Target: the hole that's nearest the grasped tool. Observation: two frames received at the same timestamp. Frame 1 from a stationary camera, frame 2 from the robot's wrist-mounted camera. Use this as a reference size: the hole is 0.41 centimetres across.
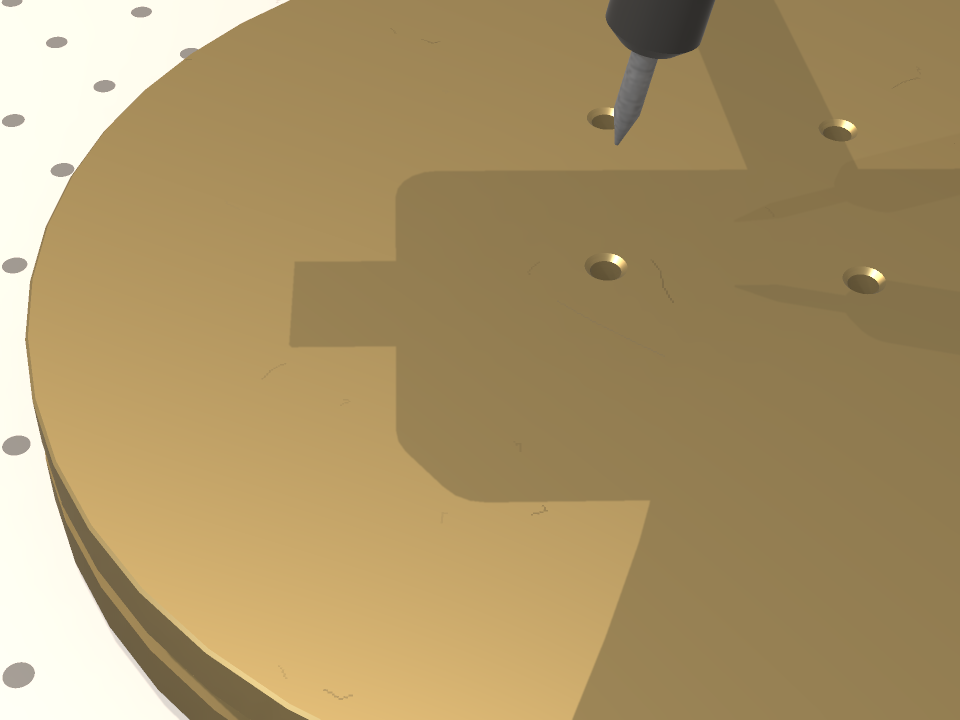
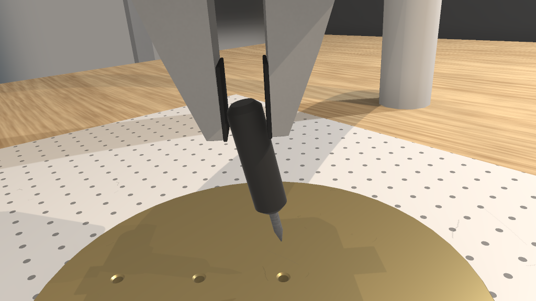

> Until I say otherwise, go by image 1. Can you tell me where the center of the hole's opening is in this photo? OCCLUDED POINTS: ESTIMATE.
[606, 266]
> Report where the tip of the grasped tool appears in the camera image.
[616, 144]
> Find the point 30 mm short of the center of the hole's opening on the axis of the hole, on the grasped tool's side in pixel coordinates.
[624, 72]
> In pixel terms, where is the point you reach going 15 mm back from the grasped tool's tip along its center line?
[649, 40]
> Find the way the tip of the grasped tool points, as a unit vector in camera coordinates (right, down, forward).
[-0.21, 0.73, 0.65]
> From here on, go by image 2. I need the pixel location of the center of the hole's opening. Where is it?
[283, 277]
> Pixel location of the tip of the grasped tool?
[281, 241]
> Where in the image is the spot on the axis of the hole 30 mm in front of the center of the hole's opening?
[280, 211]
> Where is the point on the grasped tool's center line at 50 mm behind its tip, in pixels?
[246, 117]
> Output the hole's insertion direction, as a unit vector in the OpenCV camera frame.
[0.06, 0.92, 0.38]
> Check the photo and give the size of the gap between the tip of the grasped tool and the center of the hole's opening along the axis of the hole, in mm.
18 mm
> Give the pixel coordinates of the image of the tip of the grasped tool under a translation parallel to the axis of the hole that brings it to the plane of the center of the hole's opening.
[283, 280]
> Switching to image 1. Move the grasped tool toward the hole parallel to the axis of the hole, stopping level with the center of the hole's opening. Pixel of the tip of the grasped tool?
[605, 258]
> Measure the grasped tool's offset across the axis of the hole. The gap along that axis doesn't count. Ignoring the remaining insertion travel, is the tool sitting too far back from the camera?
Yes.
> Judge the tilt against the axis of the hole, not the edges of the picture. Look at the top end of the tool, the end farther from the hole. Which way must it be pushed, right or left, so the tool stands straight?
Left
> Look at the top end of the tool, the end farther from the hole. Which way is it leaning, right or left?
Right
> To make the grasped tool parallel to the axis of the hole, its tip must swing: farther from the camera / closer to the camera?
farther
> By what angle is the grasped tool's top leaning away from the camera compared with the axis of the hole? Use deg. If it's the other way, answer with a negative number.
2.9
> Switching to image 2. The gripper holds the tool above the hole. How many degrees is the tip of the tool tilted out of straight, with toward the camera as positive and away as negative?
-1.8°
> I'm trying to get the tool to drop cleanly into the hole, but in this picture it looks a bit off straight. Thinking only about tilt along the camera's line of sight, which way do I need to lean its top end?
Away from the camera
